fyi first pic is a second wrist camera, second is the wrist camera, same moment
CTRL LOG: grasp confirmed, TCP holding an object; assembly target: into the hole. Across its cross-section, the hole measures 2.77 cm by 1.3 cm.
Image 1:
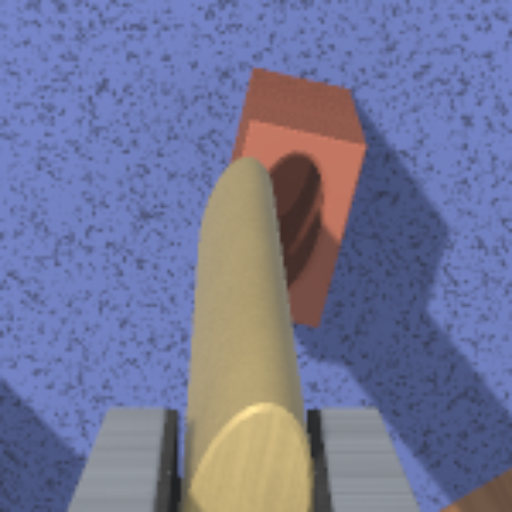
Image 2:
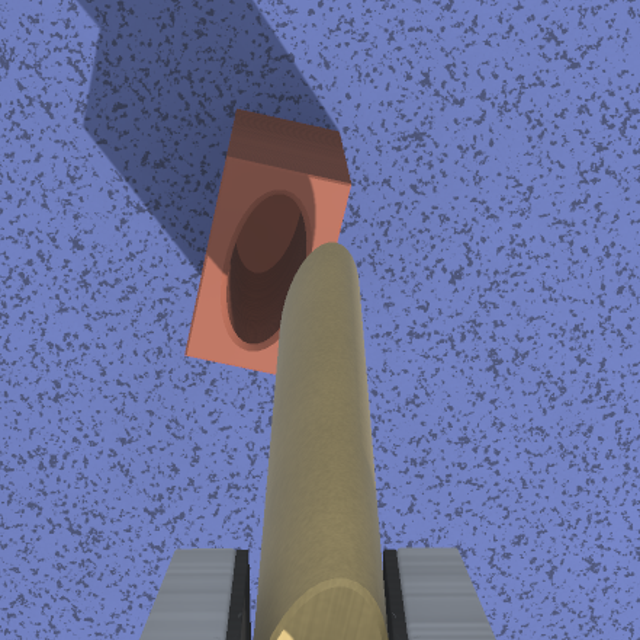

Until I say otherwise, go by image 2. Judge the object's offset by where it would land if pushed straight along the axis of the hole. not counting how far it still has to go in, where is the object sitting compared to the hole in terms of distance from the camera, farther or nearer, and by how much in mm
farther, 4.1 mm

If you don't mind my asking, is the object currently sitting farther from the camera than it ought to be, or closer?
farther

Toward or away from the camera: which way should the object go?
Toward the camera

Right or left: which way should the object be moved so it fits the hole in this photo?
left

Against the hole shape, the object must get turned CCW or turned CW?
CW

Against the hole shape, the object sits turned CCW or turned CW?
CCW

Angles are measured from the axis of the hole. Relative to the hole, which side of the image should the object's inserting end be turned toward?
Left

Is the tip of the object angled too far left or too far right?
Too far right

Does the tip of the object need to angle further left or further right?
Further left

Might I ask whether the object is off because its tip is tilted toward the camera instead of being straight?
Yes

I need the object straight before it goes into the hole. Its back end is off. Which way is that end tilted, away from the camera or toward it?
Away from the camera.

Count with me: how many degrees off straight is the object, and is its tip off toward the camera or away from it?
2 degrees, toward the camera.
